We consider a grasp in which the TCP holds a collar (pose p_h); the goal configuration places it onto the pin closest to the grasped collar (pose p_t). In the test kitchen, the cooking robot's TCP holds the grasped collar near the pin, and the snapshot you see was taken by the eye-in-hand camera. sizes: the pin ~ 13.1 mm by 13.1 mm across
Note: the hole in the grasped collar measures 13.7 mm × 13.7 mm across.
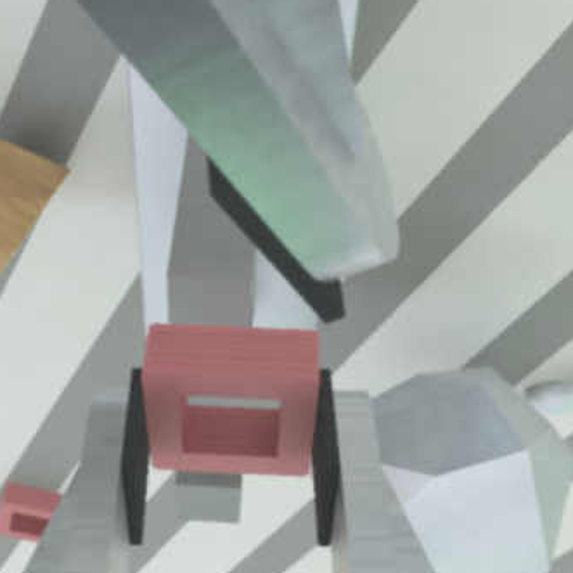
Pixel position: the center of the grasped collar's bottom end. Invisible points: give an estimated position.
(233, 378)
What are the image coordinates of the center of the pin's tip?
(209, 307)
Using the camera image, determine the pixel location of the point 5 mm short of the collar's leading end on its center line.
(231, 406)
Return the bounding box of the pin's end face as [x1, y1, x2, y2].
[166, 275, 252, 338]
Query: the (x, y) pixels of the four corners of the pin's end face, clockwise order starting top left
(166, 275), (252, 280), (249, 338), (168, 333)
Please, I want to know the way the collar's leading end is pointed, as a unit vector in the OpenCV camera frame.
[0.06, -0.80, 0.60]
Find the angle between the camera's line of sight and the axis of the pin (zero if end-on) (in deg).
46
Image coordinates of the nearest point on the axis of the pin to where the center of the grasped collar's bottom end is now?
(200, 391)
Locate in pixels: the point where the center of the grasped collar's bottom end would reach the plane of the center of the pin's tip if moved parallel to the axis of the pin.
(240, 294)
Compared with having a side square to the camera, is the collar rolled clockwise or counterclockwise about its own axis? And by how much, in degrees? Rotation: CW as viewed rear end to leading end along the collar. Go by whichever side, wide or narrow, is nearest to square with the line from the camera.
3° counterclockwise
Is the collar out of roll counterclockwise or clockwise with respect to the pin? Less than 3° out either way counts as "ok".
ok
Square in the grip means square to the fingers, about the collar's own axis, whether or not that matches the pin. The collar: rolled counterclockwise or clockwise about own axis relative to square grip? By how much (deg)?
0°
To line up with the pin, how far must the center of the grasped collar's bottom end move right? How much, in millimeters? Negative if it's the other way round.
-4.7
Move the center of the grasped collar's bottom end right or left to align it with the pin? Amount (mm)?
4.7 mm left
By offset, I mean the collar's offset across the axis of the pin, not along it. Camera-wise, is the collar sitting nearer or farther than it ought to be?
nearer
